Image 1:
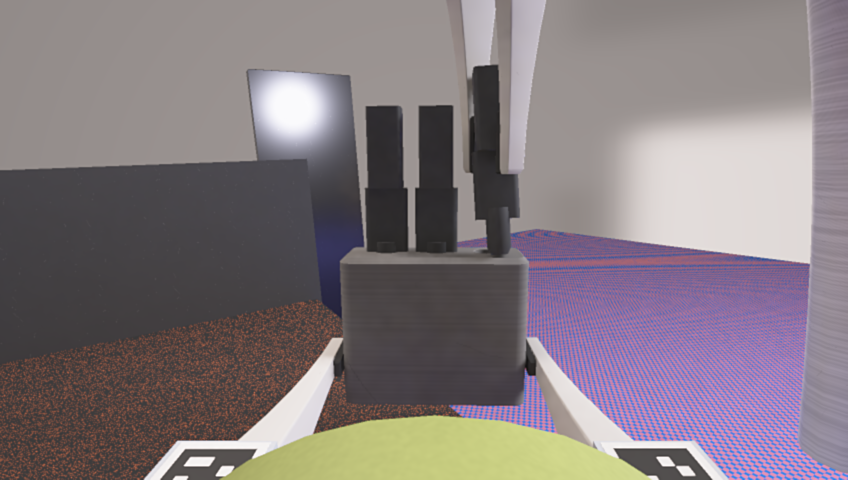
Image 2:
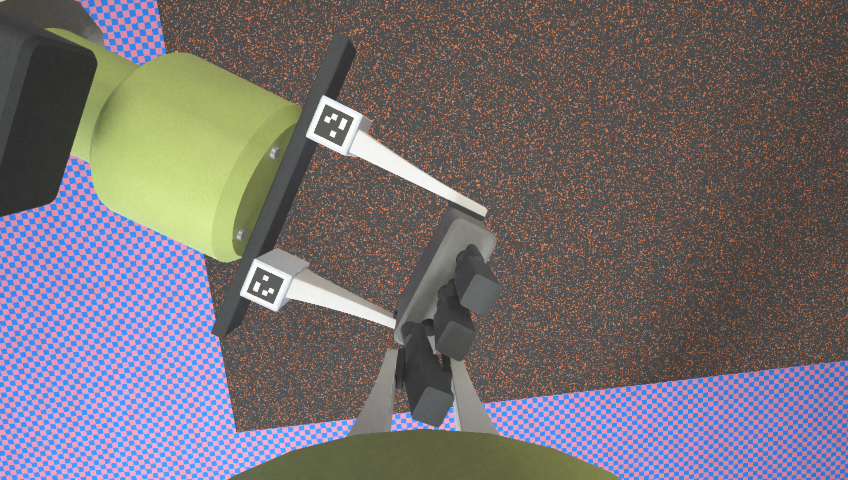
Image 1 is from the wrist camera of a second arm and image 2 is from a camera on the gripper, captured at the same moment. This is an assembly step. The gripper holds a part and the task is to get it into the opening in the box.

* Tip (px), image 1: (499, 254)
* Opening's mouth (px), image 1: (485, 251)
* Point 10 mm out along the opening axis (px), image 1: (486, 217)
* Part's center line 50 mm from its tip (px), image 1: (489, 71)
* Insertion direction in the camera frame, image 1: [0.00, 0.99, 0.17]
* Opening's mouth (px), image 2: (429, 327)
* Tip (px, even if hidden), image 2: (409, 327)
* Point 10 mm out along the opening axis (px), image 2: (429, 338)
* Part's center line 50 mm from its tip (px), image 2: (433, 407)
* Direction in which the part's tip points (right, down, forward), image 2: [-0.17, -0.20, 0.96]
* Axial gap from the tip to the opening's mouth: 1 mm
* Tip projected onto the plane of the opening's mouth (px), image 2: (409, 327)
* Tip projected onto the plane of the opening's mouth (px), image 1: (499, 256)
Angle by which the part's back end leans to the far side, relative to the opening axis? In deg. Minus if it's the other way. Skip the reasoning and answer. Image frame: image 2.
1
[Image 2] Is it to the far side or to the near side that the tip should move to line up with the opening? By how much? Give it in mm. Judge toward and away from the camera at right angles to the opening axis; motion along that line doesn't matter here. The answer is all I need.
0 mm
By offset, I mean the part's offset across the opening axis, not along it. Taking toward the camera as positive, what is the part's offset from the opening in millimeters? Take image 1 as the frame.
6 mm
